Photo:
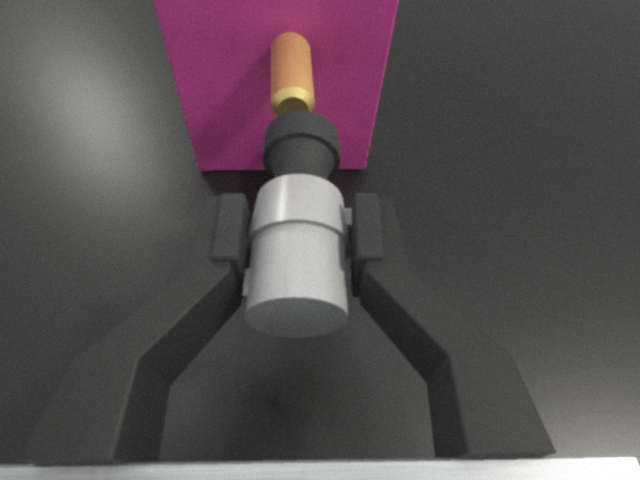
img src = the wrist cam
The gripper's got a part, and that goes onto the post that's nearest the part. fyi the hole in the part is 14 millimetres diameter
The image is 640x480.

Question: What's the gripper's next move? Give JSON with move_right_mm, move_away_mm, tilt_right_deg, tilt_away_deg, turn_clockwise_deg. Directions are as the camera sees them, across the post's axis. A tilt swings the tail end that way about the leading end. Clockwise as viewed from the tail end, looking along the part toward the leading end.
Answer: {"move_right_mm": -2.2, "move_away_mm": -2.1, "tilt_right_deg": 4, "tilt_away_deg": 0, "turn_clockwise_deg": 0}
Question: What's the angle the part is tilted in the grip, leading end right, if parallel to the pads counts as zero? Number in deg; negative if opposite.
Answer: 0
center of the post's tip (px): [293, 109]
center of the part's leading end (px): [302, 139]
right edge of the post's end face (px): [308, 109]
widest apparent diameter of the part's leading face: 74 px
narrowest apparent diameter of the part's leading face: 55 px
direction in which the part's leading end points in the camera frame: [-0.02, -0.84, 0.54]
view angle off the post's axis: 40°
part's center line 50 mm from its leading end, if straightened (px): [311, 290]
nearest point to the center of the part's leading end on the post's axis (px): [294, 134]
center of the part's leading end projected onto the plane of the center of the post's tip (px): [300, 114]
